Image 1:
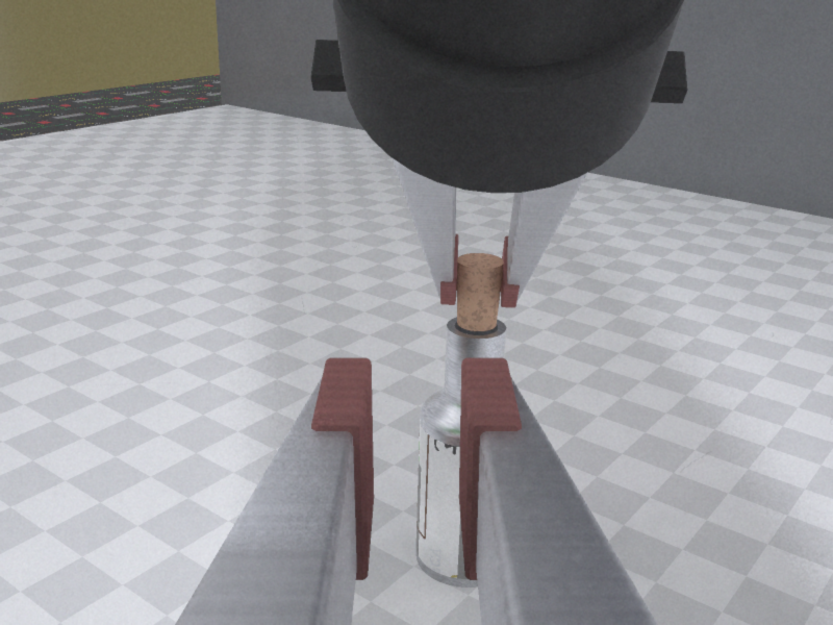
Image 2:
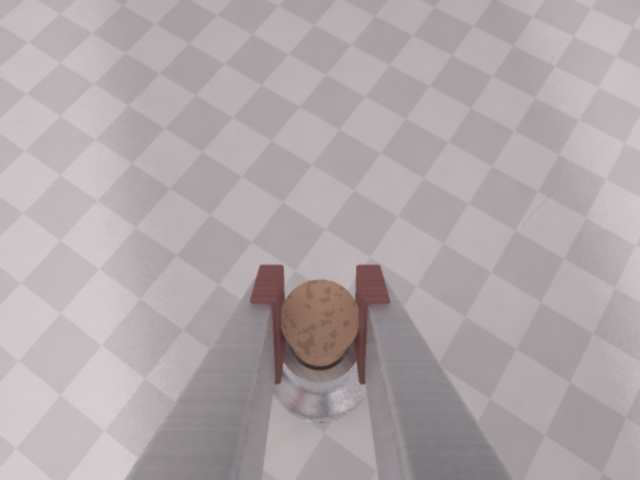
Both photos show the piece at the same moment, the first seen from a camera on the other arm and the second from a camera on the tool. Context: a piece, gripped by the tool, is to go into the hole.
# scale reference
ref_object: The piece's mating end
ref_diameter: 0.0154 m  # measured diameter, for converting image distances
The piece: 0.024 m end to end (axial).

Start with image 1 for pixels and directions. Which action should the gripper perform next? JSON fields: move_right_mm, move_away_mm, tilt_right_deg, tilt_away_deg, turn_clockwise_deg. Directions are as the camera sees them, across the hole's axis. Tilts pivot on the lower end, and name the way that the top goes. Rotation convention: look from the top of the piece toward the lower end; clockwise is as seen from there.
{"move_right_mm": 0.0, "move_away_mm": -0.1, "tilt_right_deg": 0, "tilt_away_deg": 0, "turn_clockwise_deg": 0}
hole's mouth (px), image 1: [476, 326]
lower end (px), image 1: [476, 323]
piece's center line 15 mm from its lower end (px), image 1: [479, 284]
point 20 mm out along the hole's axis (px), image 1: [479, 274]
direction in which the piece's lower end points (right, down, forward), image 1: [-0.03, 0.92, 0.39]
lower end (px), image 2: [319, 337]
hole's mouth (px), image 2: [319, 338]
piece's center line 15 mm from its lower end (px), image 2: [319, 325]
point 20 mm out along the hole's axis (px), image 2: [319, 323]
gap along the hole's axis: 1.2 mm
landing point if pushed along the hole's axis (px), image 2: [319, 338]
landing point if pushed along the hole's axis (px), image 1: [476, 326]
